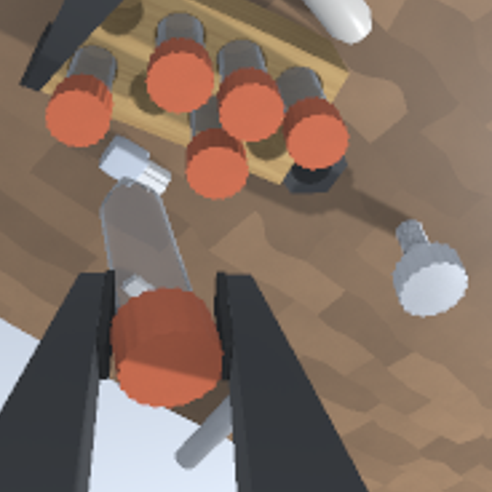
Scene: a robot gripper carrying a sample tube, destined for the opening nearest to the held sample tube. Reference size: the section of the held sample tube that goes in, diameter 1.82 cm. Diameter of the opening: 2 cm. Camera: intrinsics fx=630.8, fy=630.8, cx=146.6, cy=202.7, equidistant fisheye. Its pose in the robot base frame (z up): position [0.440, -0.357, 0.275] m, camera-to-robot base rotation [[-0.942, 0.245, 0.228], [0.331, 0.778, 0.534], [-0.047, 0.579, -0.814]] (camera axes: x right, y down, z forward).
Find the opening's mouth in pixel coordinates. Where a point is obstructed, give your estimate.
(153, 92)
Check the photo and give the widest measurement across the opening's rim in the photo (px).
48
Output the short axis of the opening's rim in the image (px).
43
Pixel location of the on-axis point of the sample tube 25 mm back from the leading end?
(136, 227)
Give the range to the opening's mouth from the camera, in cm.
26.2 cm
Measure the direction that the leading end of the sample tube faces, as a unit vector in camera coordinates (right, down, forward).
[-0.15, -0.51, 0.85]
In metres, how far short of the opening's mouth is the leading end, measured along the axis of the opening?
Can't tell exactly at this size: about 0.0550 to 0.0820 m. A closer look would help.
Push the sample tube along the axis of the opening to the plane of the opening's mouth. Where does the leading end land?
(139, 81)
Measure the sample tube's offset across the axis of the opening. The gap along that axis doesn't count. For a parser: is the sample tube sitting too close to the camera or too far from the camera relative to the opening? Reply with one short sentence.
It is too close to the camera.
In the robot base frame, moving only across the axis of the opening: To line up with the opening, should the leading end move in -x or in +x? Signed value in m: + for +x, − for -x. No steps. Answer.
-0.0039
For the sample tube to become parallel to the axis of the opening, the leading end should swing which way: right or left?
Right
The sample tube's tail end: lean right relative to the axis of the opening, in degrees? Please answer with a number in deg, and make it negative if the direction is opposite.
+11
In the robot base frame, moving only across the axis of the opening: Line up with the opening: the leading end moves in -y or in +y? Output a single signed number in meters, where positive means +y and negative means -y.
+0.0067
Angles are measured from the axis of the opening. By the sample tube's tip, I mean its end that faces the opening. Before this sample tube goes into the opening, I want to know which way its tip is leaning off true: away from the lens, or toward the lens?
Away from the lens
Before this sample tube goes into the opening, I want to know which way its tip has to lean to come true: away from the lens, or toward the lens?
Toward the lens
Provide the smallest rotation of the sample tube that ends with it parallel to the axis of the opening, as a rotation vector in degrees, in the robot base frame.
[-1, 12, 0]
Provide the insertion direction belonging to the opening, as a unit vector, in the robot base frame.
[0.00, 0.00, -1.00]
